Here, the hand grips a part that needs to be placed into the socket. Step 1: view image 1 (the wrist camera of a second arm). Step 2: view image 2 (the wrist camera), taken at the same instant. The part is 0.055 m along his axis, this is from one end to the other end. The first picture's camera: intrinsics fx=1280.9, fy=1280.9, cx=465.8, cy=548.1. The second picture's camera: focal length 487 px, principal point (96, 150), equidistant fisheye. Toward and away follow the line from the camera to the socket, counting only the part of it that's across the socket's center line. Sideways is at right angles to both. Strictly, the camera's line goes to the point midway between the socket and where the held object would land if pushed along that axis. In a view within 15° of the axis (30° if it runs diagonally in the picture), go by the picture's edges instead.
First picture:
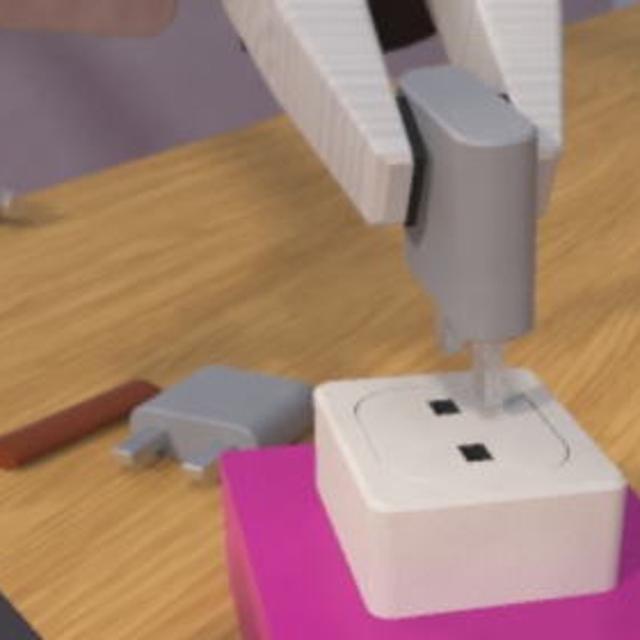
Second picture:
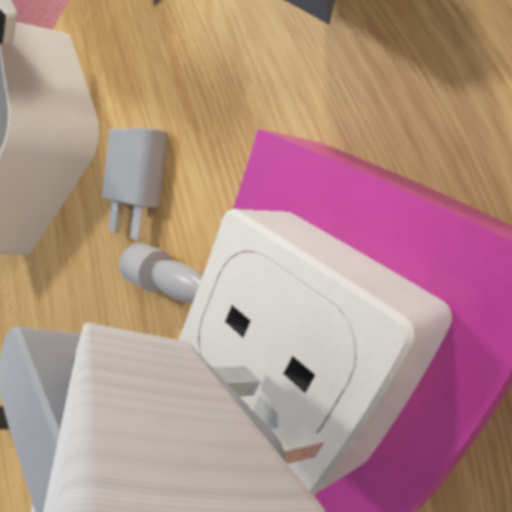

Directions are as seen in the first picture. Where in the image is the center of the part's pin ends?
(469, 373)
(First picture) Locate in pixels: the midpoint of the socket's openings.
(459, 429)
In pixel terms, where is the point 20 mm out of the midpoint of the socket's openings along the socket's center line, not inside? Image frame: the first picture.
(462, 330)
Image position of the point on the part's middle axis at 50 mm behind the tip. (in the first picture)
(465, 127)
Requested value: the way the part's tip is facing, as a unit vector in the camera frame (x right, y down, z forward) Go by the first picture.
[0.01, 0.79, 0.61]
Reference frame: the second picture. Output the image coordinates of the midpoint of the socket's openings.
(266, 346)
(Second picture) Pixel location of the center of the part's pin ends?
(279, 408)
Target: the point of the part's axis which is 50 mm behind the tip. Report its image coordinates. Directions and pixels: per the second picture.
(52, 419)
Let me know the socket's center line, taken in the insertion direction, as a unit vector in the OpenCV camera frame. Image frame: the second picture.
[0.88, 0.11, 0.47]
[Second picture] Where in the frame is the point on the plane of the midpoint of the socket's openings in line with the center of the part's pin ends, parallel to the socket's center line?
(296, 402)
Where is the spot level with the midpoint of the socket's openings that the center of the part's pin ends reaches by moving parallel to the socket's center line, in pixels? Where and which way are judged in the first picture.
(468, 399)
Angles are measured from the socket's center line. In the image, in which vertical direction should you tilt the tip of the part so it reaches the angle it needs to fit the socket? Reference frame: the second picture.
Up
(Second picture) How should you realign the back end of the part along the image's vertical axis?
Tilt it down
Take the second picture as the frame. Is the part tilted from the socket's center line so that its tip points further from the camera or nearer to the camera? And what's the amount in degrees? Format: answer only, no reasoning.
Nearer, 1.1 degrees
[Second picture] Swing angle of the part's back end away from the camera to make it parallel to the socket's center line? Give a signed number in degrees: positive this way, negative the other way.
-1.1
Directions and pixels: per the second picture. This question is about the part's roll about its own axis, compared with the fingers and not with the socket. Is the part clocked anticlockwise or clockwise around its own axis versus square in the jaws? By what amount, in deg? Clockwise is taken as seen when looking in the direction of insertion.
Anticlockwise, 4.6 degrees
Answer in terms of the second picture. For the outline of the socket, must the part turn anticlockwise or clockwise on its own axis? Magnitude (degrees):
Clockwise, 4.3 degrees
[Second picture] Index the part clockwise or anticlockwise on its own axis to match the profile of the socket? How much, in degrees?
Clockwise, 4.3 degrees
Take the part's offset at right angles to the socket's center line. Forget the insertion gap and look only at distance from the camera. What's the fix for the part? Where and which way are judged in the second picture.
Move it away from the camera.
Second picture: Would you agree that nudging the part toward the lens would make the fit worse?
Yes
